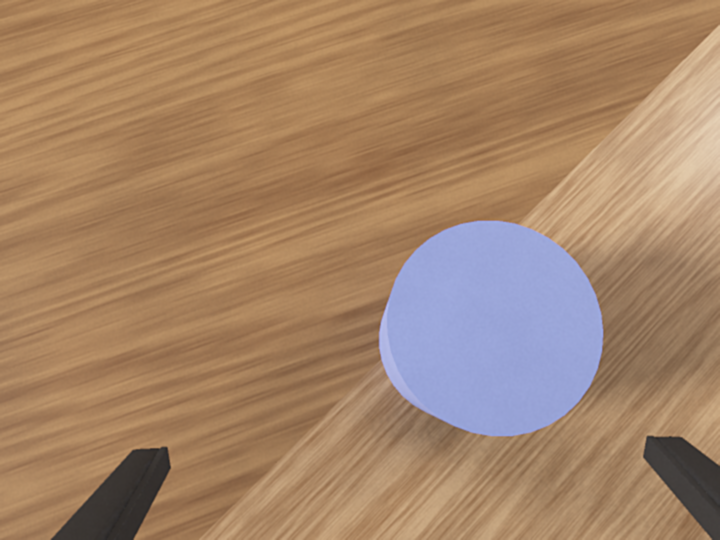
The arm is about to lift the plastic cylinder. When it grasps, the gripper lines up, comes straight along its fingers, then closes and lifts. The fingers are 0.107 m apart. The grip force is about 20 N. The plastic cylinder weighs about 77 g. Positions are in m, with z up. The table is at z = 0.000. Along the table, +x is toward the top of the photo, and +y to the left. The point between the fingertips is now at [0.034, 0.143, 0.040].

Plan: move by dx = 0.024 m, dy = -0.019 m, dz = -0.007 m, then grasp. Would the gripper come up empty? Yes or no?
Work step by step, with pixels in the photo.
Open fingertips: [262, 351] and [689, 341]
Their height above the table: 0.033 m
Way in: clear.
The fingers overlap it by 0.019 m from their tips.
Width at the pads: 0.047 m
Once gripped, the pads press on it about 5° from head-on.
Weight: about 77 g
Center of mass: [471, 333]
The pads can hold that.
Answer: No

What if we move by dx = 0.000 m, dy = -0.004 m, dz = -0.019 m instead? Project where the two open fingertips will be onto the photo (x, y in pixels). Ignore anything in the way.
[211, 445] and [618, 436]

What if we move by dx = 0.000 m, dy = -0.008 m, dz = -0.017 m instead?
[225, 446] and [636, 437]
